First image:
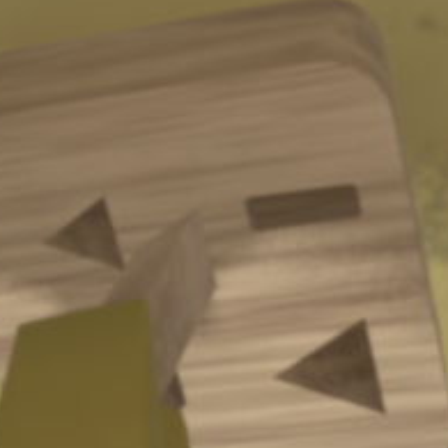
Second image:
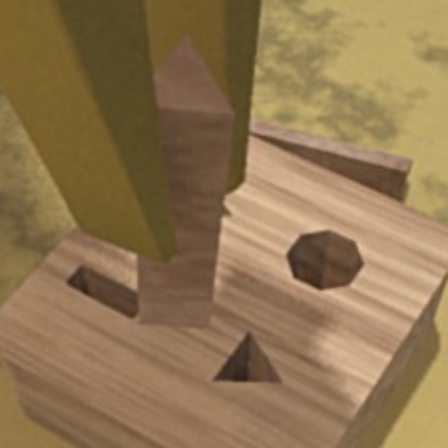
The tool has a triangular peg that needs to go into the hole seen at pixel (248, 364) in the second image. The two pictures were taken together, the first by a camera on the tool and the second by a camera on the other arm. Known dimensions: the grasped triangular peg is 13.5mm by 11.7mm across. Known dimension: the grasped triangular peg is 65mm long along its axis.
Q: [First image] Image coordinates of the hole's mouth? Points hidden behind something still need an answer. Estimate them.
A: (90, 237)
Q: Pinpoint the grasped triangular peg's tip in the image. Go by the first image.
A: (184, 247)
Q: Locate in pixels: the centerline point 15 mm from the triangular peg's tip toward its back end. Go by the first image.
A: (154, 298)
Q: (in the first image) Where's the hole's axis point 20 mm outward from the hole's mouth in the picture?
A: (68, 313)
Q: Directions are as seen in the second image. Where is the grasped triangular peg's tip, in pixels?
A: (175, 308)
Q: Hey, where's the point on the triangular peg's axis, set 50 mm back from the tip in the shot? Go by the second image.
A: (181, 153)
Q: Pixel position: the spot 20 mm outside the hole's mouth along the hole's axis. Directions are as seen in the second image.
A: (250, 303)
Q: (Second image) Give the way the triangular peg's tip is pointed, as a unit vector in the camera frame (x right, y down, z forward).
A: [-0.08, 0.30, 0.95]
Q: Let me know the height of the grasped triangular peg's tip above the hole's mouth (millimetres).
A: 8 mm
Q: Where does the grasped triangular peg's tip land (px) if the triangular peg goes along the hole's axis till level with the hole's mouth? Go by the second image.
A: (177, 331)
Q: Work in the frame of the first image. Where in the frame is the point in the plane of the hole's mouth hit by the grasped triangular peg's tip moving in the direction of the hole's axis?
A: (188, 219)
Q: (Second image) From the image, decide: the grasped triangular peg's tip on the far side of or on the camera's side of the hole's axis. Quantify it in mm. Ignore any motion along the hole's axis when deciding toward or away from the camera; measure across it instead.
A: Far side, 9 mm
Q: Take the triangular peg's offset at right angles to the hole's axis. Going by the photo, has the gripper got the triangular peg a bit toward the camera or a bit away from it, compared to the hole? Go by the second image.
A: A bit away from the camera, 9 mm.
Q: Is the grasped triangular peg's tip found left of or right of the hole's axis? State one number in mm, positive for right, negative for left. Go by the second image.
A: -14
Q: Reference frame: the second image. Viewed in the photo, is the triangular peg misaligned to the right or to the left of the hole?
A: Left
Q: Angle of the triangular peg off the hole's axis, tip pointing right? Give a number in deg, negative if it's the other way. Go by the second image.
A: -3.9
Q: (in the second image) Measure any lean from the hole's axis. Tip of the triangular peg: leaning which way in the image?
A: Left
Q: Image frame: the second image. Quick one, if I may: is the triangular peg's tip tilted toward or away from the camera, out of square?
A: Away
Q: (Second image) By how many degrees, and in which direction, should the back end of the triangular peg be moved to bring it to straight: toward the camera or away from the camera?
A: 10.8°, away from the camera
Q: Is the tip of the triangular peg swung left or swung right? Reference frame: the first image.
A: It's swung right.
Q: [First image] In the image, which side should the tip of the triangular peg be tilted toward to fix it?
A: Left
